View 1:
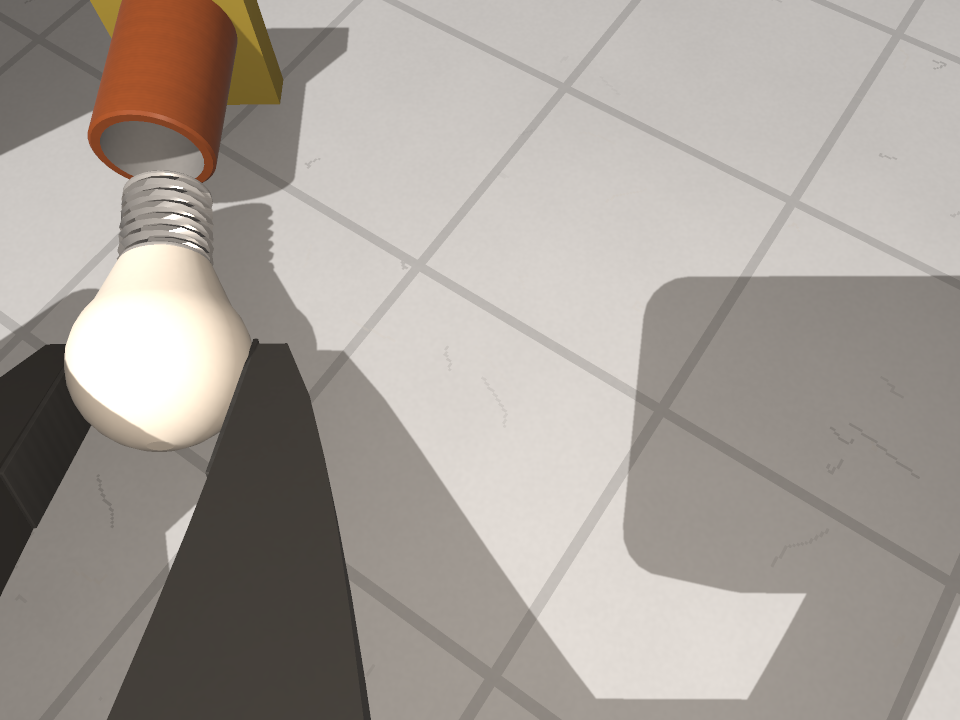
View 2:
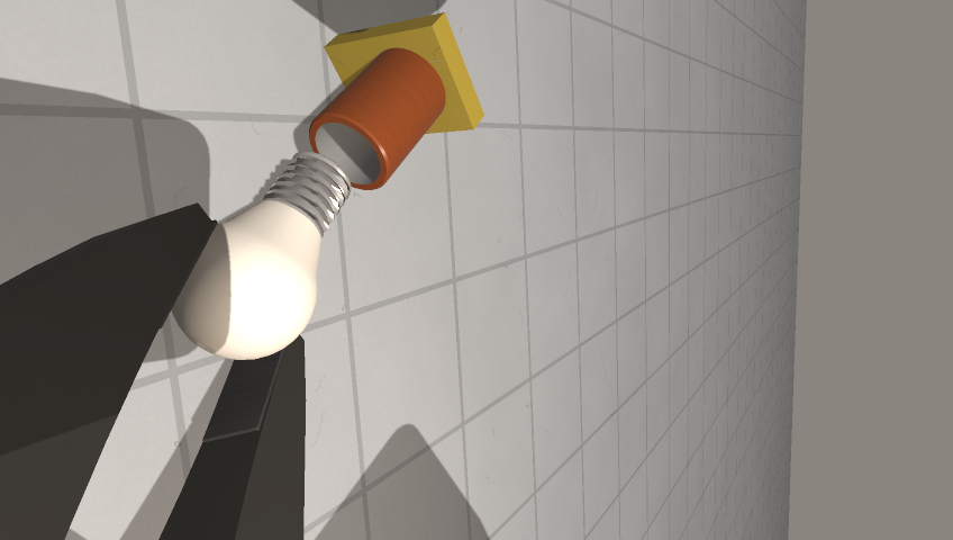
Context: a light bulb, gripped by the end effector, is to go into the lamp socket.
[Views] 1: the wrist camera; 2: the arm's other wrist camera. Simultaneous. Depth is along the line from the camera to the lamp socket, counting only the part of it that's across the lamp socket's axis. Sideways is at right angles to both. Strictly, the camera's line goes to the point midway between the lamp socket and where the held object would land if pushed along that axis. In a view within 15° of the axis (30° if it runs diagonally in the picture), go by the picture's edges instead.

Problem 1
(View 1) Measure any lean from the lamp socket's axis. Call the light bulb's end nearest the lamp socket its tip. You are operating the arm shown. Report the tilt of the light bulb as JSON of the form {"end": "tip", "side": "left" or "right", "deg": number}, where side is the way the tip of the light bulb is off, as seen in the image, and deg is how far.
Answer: {"end": "tip", "side": "left", "deg": 7}
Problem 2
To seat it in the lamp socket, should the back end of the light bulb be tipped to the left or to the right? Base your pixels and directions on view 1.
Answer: left
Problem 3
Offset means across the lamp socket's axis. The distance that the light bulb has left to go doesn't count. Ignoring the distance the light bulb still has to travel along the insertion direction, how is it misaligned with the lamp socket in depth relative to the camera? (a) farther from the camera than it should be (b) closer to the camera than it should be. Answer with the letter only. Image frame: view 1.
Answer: a
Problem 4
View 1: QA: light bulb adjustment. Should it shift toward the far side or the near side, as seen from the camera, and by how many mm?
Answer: Near side, 3 mm
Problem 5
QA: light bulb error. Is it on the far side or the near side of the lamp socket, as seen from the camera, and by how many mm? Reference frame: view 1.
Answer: Far side, 3 mm
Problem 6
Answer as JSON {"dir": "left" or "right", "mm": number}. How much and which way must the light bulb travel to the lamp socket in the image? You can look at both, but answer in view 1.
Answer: {"dir": "left", "mm": 3}
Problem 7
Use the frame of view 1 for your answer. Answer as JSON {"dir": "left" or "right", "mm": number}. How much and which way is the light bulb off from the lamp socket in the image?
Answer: {"dir": "right", "mm": 3}
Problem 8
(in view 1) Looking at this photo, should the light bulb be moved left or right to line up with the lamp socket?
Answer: It should be moved left.
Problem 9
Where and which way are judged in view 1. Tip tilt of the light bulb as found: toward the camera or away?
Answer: As found, the tip is tilted 4° away from the camera.
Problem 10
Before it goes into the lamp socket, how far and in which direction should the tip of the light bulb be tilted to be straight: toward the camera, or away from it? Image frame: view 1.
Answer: 4° toward the camera
